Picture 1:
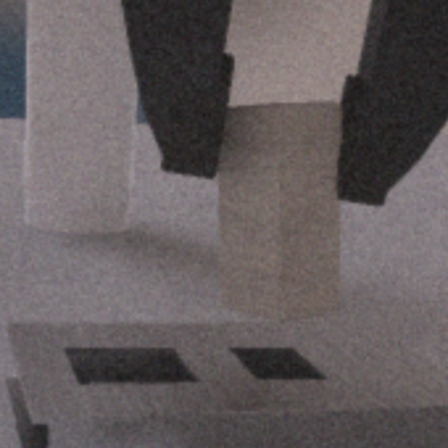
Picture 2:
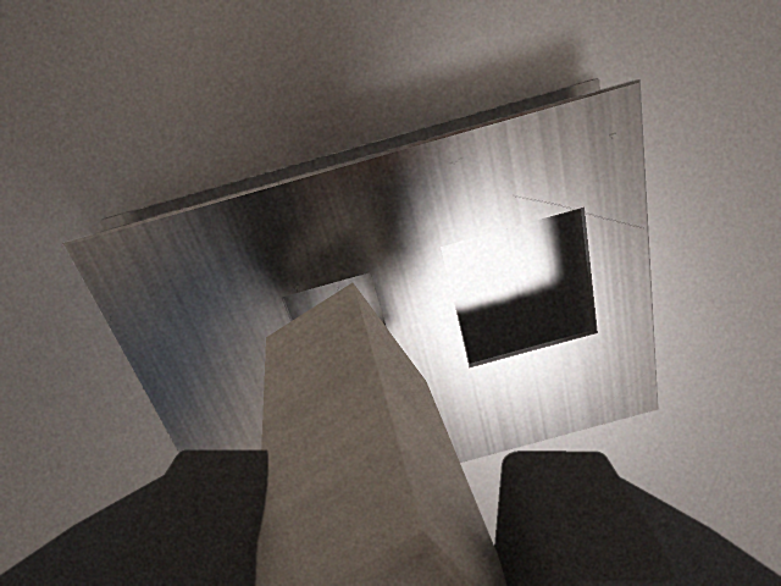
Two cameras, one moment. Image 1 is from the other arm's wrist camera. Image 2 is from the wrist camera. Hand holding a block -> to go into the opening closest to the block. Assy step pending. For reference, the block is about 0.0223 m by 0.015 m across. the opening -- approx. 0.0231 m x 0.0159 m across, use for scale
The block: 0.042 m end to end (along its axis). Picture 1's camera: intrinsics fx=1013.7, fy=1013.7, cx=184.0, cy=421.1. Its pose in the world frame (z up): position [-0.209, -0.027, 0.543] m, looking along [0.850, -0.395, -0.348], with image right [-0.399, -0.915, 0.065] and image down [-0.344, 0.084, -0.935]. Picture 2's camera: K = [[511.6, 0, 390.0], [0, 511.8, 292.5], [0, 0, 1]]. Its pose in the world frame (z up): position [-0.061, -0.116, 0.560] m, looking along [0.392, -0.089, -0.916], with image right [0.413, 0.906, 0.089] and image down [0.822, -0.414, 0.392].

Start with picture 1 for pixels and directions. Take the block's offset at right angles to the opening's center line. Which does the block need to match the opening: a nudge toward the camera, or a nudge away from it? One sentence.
It needs a nudge away from the camera.
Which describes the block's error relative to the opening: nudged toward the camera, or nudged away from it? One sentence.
It's nudged toward the camera.
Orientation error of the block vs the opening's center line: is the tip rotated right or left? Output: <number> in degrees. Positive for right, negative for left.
6
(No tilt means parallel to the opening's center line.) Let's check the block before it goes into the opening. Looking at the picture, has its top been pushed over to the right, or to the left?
Left
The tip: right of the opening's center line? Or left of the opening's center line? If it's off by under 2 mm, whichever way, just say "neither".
neither
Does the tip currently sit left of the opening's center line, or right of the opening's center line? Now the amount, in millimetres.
left, 0.5 mm
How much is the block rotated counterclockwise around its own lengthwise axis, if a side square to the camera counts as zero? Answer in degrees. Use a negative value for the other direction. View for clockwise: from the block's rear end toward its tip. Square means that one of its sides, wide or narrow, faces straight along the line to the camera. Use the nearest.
36
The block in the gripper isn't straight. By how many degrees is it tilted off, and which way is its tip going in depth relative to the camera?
4°, tip toward the camera
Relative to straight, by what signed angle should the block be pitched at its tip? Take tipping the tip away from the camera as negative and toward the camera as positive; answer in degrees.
-4°
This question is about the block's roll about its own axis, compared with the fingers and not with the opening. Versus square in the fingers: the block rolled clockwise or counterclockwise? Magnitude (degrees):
counterclockwise, 31 degrees
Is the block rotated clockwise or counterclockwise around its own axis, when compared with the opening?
counterclockwise
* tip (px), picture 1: (278, 312)
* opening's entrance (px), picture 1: (276, 363)
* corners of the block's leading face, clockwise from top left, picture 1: (225, 309), (276, 302), (334, 314), (281, 322)
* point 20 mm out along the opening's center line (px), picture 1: (285, 274)
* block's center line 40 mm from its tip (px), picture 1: (276, 117)
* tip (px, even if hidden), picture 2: (350, 357)
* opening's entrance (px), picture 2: (344, 341)
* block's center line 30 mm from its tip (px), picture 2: (385, 521)
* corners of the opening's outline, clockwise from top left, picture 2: (281, 297), (369, 272), (402, 382), (322, 404)
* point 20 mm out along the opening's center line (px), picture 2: (346, 407)
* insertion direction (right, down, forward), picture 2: [-0.09, -0.39, 0.92]
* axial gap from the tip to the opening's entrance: 12.6 mm
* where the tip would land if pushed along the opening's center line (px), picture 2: (349, 321)
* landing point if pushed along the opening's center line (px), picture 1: (273, 368)
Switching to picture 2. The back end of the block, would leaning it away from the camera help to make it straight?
No
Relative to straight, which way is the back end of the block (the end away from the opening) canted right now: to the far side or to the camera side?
Far side
